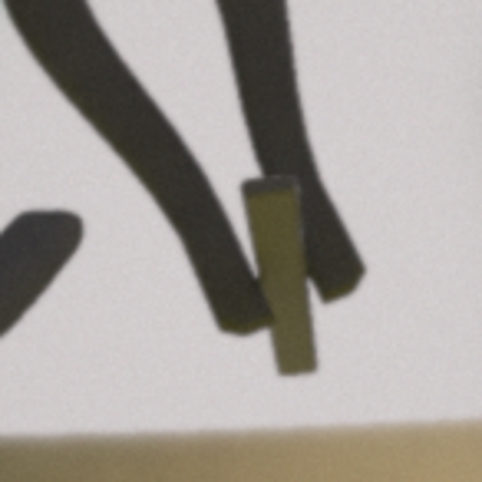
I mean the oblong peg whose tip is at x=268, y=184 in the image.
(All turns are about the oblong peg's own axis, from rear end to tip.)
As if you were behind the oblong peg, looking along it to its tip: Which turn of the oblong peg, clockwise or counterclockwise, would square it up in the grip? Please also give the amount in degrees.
18° clockwise

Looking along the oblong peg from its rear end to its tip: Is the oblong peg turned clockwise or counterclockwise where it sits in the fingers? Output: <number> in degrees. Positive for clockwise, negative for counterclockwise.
-18

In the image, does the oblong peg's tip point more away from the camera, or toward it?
toward
